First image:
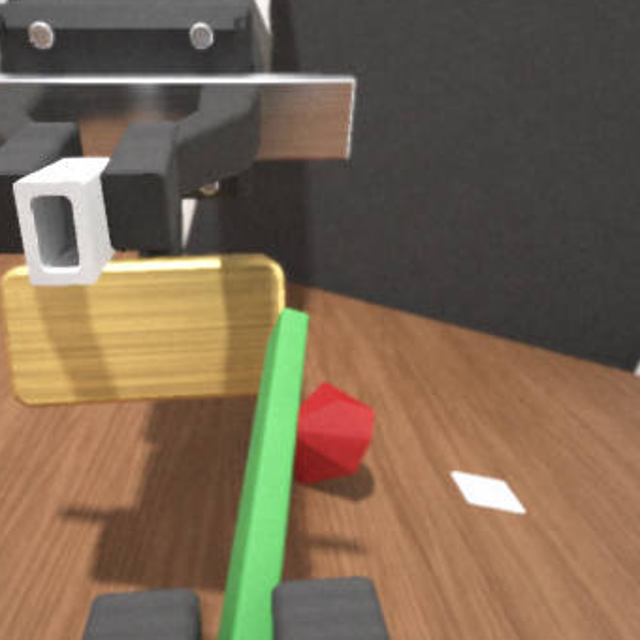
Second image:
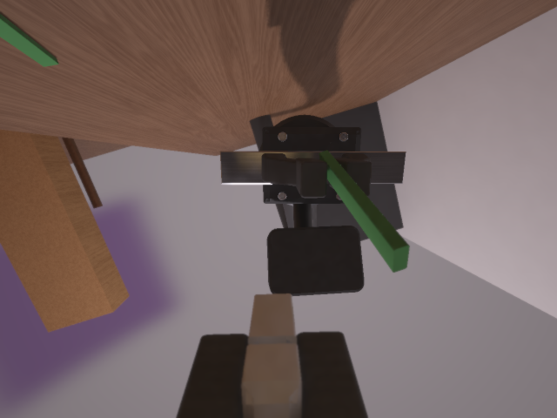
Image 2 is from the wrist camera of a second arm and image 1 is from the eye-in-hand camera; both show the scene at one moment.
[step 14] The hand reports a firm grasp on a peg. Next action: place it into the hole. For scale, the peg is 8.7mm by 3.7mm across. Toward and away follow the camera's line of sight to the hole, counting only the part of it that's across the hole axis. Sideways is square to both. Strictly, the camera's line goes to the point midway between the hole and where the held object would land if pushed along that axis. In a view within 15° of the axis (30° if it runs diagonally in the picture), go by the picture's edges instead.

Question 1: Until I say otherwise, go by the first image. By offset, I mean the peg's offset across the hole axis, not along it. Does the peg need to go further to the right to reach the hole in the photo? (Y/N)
N

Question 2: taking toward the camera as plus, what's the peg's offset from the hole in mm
-4 mm

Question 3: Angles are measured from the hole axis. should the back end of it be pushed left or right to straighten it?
right

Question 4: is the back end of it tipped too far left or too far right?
left

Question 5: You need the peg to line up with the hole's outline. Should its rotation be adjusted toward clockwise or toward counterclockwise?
It should be adjusted toward counterclockwise.

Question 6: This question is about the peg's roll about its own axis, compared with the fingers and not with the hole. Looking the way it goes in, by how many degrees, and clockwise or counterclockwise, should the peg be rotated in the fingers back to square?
It should be rotated 14° counterclockwise back to square.

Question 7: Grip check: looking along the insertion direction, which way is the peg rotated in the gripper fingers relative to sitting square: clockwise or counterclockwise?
Clockwise

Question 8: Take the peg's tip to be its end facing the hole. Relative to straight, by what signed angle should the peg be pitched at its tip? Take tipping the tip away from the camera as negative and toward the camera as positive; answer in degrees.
-26°
